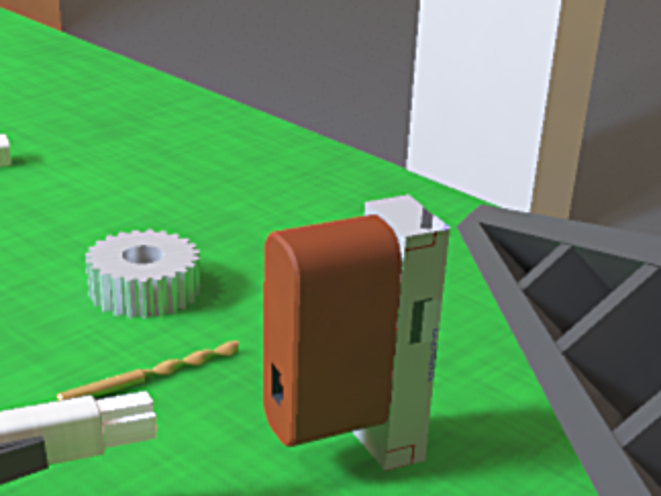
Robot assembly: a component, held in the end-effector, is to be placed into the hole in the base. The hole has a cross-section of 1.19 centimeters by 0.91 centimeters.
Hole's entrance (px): [275, 384]
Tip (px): [151, 415]
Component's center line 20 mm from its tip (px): [81, 428]
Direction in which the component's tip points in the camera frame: [0.93, -0.19, 0.33]
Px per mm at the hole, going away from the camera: 1.2
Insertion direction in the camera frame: [0.90, -0.23, 0.36]
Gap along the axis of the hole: 38.5 mm
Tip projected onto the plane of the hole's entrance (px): [276, 386]
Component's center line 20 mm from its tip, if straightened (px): [82, 431]
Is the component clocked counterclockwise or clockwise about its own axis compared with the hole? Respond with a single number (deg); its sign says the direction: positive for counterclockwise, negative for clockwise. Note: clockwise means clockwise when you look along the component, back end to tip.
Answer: 8
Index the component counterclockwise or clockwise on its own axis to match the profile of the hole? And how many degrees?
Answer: 8° clockwise
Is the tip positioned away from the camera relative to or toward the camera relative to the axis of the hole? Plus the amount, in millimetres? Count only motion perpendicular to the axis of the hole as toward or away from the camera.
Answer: 0.2 mm toward
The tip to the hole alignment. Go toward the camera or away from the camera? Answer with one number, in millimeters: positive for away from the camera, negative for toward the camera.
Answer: 0.2
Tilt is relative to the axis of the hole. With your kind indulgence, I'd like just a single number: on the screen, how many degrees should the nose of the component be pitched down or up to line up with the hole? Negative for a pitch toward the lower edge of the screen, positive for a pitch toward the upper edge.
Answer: +2°
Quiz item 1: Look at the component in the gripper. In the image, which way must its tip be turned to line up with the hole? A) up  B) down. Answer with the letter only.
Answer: A
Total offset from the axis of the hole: 0.7 mm
